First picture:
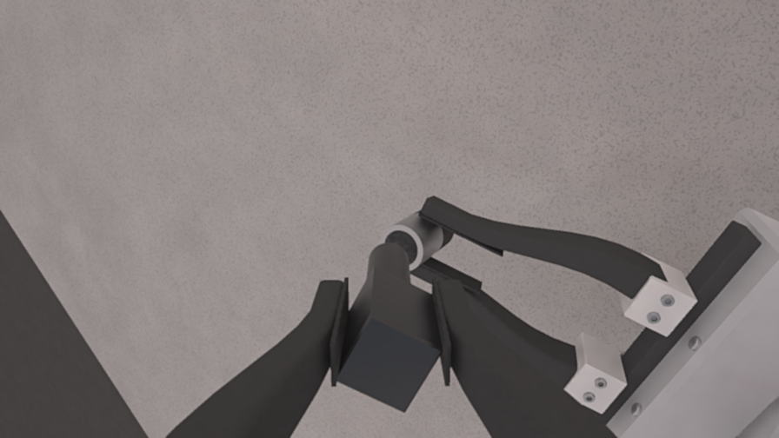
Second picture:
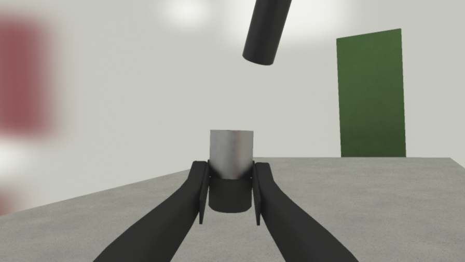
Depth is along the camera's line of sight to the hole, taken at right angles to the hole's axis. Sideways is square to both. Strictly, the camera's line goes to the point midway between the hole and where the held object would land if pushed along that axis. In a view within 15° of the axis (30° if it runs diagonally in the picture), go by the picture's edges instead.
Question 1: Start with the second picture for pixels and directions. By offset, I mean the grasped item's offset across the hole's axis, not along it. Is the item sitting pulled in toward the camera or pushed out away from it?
Pulled in toward the camera, 5.7 mm.

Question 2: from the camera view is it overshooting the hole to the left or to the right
to the right

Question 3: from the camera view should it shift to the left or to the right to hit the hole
to the left

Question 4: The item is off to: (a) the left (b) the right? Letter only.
b

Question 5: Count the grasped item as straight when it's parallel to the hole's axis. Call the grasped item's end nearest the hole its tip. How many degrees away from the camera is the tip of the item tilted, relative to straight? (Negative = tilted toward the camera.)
25°

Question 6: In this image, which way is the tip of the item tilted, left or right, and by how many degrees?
Left, 13 degrees

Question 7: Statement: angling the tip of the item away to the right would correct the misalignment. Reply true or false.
true

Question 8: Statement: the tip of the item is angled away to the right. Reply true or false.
false
